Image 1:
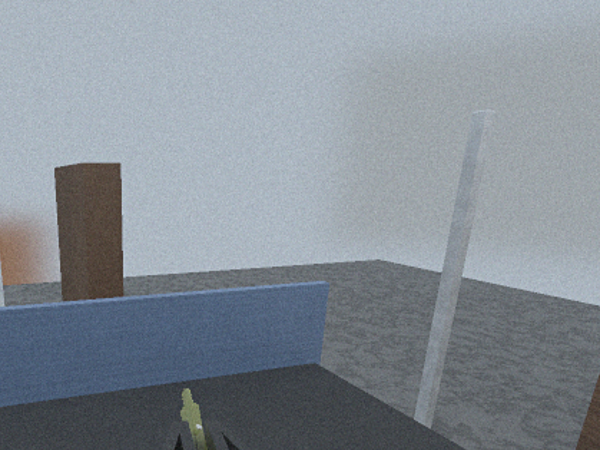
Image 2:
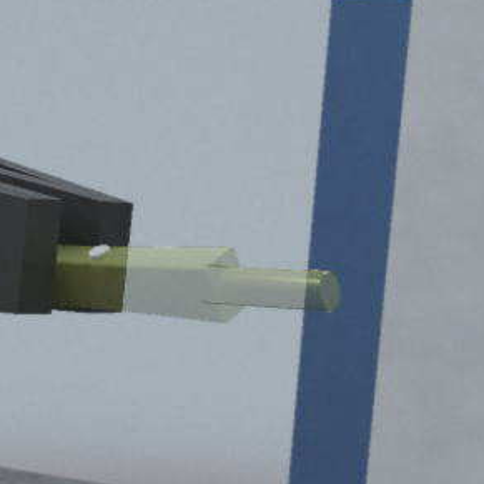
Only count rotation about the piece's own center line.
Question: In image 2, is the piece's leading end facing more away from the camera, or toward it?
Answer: toward
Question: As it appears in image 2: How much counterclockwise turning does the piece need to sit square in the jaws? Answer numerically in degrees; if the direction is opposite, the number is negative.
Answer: -30
